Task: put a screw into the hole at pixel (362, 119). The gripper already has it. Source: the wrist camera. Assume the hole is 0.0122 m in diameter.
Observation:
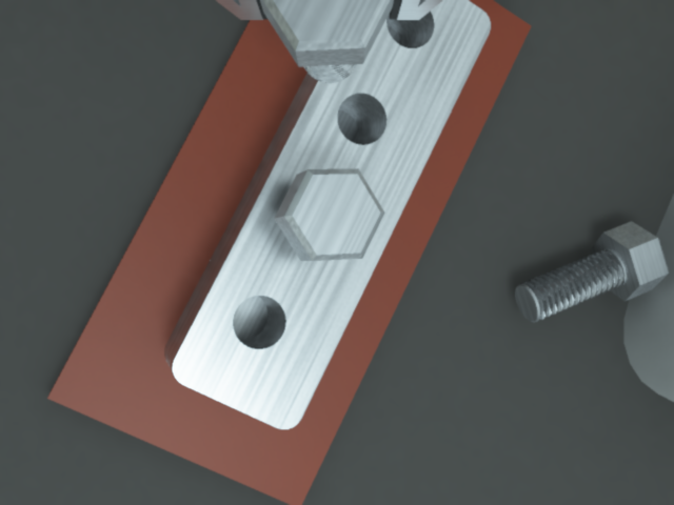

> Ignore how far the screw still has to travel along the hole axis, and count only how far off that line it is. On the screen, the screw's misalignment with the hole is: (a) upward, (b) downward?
(a) upward
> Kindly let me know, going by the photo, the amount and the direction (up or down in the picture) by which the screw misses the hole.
Up, 9 mm
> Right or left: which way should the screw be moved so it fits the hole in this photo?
right
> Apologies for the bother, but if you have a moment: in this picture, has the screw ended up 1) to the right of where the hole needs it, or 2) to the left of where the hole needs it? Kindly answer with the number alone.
2
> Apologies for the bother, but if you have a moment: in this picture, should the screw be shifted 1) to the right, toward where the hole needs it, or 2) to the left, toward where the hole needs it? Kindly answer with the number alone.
1
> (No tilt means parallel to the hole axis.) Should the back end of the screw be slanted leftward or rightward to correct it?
It should be slanted rightward.
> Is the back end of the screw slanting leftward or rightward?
It slants leftward.
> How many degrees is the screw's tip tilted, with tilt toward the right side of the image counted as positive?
16°
